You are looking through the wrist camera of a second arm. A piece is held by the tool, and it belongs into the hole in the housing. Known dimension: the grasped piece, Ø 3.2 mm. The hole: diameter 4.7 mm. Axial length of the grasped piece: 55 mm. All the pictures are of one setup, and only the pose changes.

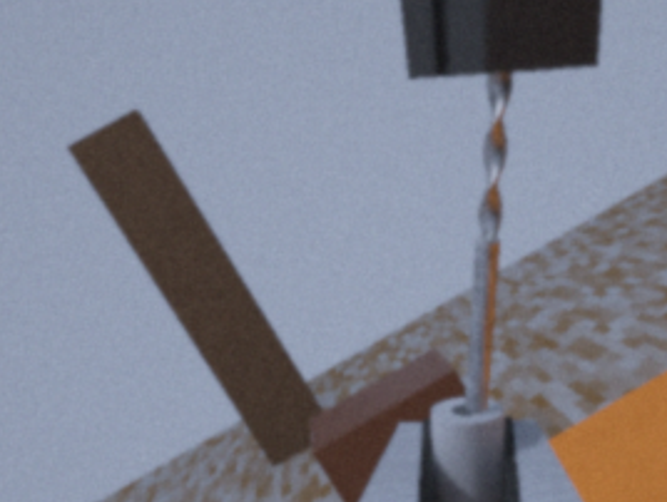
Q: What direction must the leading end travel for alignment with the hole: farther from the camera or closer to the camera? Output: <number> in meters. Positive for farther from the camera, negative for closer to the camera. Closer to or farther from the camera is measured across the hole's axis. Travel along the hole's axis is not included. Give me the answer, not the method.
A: 0.0004

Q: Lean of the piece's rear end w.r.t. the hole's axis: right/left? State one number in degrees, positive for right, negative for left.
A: 5

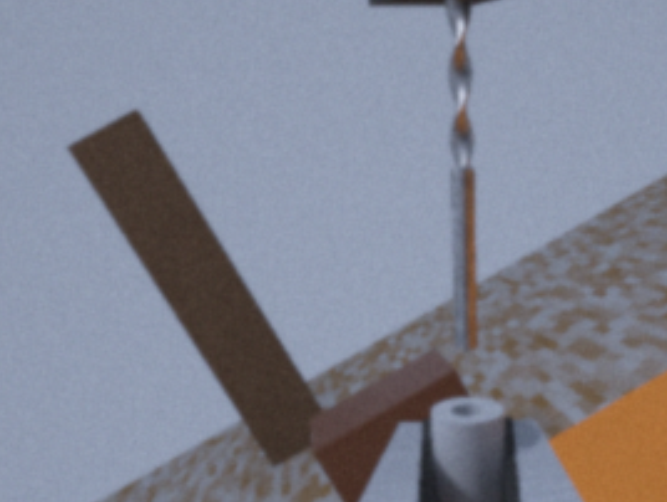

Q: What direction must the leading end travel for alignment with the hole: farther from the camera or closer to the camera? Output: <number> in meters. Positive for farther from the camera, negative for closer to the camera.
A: 0.0000

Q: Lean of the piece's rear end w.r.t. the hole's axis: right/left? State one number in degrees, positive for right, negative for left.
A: 0

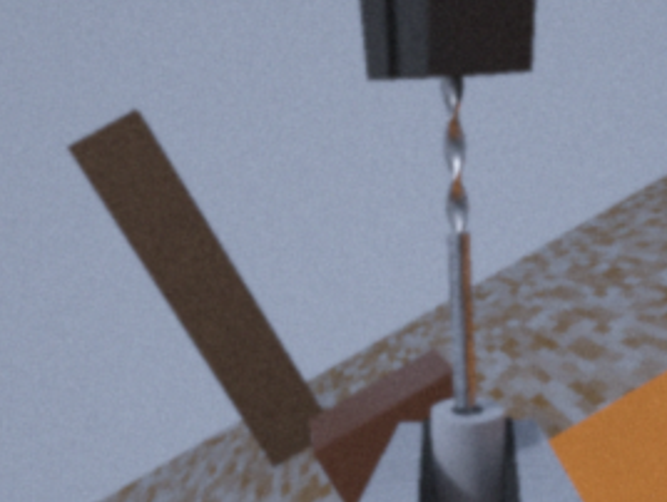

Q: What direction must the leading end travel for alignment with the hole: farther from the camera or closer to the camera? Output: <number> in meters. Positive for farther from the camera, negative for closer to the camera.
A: -0.0005

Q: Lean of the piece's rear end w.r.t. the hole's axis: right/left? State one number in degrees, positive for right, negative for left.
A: -1

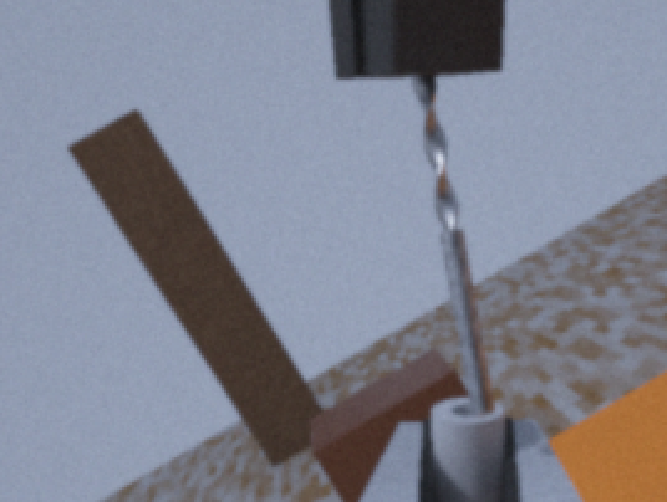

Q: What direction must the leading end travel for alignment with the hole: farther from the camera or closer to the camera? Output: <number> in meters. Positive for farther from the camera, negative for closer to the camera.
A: 0.0065

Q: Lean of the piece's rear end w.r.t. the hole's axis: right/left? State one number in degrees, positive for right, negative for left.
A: -9

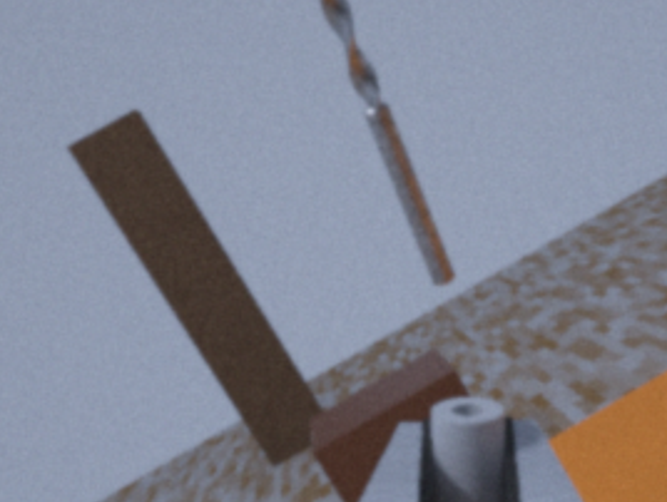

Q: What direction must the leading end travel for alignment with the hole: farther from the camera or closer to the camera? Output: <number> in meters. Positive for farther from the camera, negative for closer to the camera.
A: 0.0001

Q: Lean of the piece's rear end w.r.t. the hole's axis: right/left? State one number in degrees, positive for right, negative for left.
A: -18

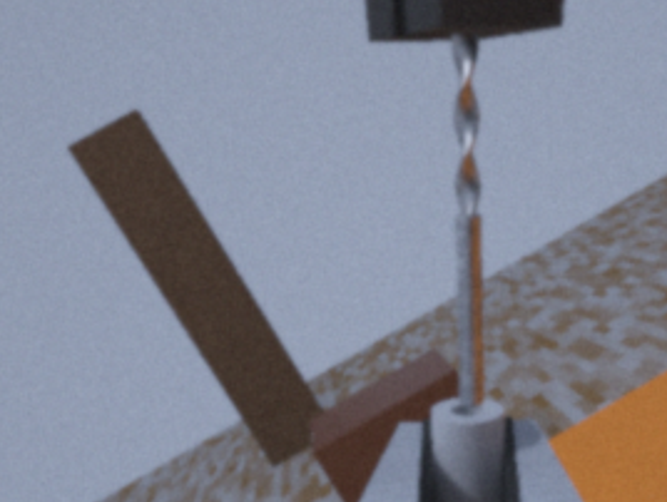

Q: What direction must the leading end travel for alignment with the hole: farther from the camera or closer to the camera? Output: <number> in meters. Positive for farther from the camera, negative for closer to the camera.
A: 0.0087

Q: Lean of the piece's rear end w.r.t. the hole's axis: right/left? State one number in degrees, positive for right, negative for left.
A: 0

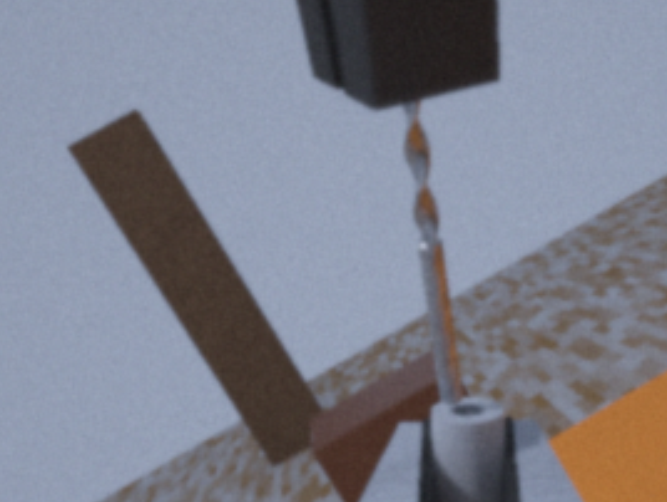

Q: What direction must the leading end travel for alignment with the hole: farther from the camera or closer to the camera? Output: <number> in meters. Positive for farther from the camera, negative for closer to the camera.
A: -0.0002

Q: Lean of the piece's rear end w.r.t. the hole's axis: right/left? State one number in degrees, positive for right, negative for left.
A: -5

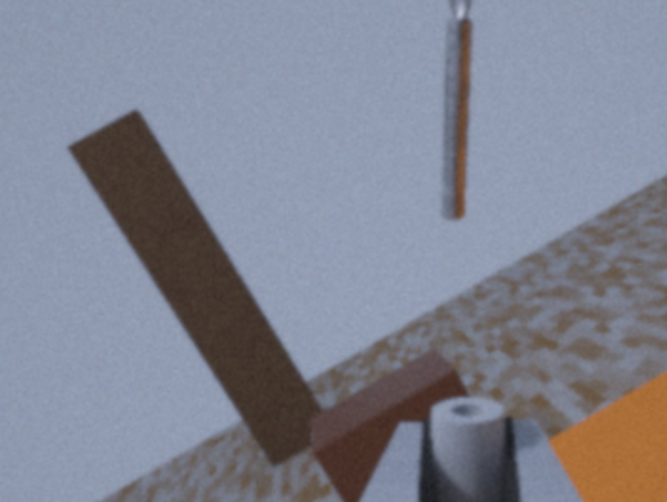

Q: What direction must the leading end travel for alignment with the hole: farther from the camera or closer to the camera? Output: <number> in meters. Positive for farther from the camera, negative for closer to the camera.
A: -0.0016

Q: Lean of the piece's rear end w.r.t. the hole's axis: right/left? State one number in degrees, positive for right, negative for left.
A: 3
